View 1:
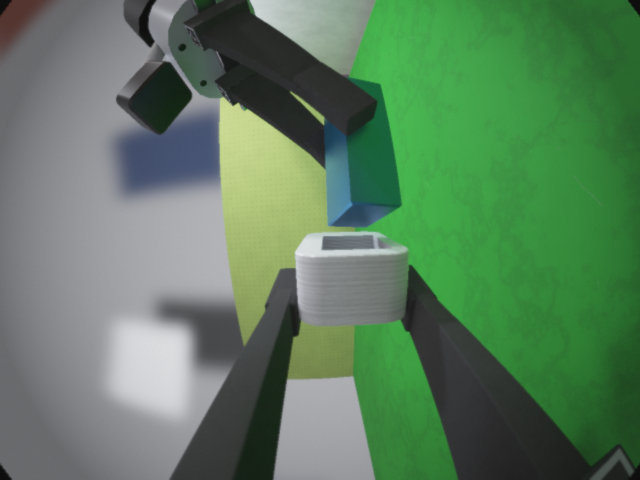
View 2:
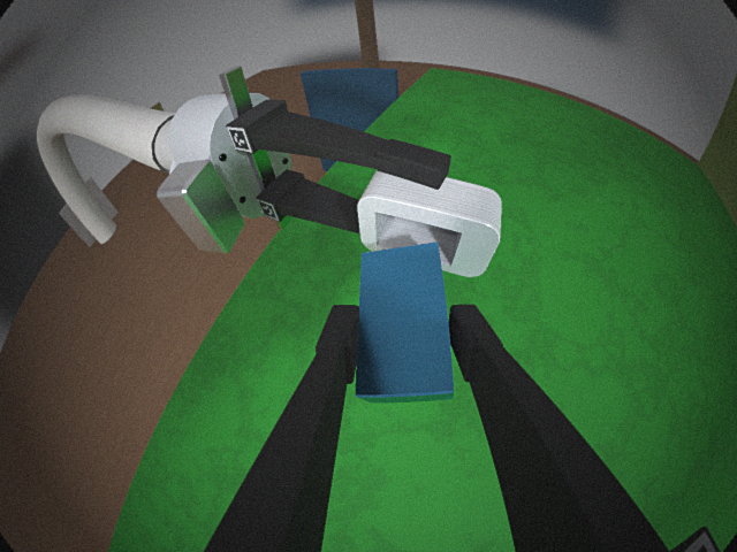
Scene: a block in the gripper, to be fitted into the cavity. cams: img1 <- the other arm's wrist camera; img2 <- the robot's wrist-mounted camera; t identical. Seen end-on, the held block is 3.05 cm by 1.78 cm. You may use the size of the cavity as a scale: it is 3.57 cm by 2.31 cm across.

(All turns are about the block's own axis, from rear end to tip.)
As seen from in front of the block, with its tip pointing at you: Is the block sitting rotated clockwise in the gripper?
Yes
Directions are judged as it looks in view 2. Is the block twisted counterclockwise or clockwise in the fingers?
Counterclockwise
